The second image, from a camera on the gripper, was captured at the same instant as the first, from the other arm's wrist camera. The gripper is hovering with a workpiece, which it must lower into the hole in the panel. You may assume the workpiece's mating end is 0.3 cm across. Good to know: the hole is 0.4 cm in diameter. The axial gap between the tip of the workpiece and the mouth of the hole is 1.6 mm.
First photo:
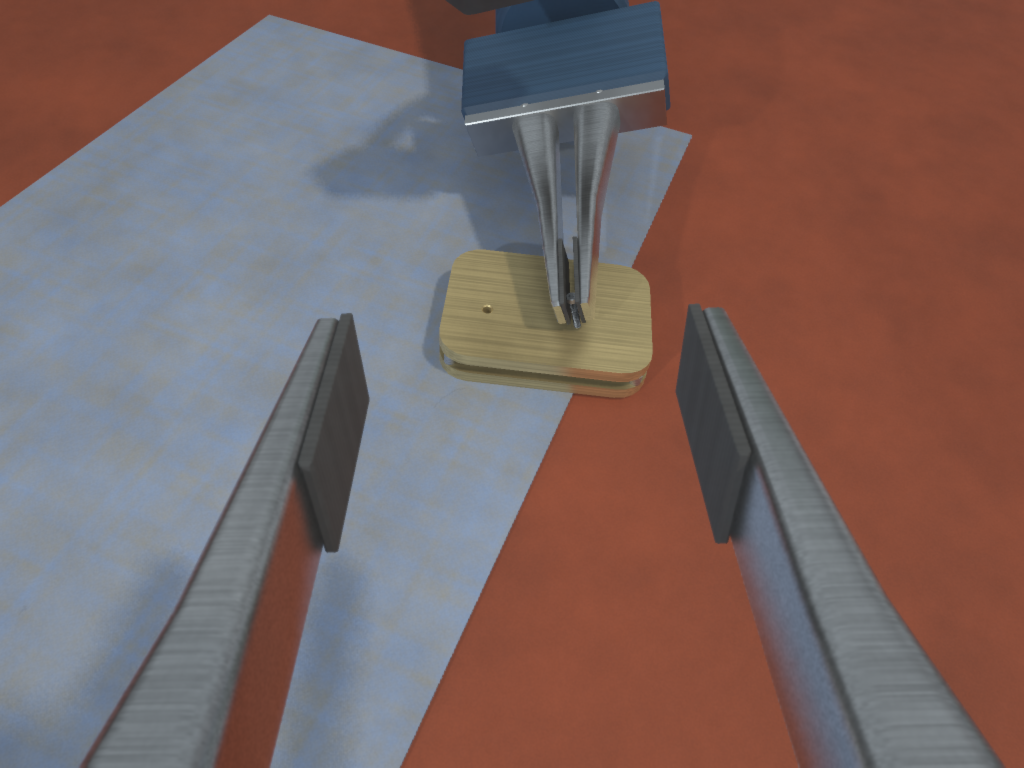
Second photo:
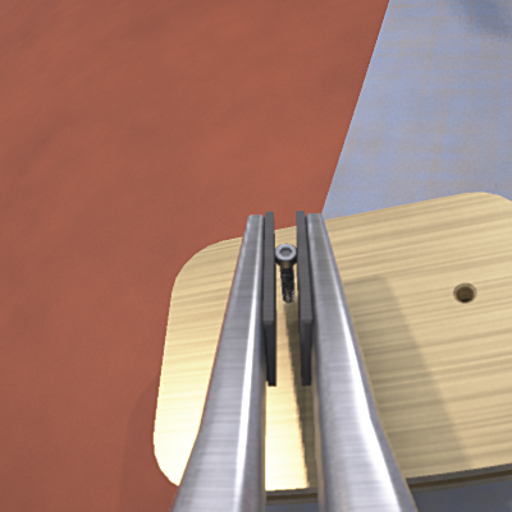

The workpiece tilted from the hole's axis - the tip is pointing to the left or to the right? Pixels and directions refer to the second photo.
left

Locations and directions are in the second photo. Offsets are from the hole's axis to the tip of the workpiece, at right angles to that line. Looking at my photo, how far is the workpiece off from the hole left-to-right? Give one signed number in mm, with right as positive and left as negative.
-36.6 mm

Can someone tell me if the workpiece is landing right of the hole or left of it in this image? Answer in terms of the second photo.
It's landing left of it.

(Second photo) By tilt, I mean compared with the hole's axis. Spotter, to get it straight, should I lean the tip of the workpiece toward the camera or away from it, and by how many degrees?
Toward the camera, 3.5°

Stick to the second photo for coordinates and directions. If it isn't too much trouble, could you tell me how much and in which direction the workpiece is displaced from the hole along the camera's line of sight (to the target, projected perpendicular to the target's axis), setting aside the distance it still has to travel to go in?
13.4 mm away from the camera

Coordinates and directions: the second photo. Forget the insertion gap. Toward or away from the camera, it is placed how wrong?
Too far away from the camera

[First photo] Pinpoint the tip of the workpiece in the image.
(577, 325)

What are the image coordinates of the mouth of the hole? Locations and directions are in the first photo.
(487, 309)

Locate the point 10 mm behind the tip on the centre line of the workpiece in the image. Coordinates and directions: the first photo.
(574, 309)

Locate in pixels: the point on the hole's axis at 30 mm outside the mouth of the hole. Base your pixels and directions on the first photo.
(490, 255)

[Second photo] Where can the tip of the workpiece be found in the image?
(288, 298)

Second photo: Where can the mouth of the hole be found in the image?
(465, 293)

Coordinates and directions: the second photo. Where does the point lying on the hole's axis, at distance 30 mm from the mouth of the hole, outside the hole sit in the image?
(455, 201)

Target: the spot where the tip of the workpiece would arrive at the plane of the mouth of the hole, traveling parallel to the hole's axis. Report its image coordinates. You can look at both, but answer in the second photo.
(290, 301)

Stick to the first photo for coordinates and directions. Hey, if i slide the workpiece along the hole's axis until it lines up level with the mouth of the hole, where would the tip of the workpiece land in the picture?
(577, 328)

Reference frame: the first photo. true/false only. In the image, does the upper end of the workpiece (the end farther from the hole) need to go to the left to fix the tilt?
false

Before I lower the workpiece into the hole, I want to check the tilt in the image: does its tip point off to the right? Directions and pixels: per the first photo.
Yes
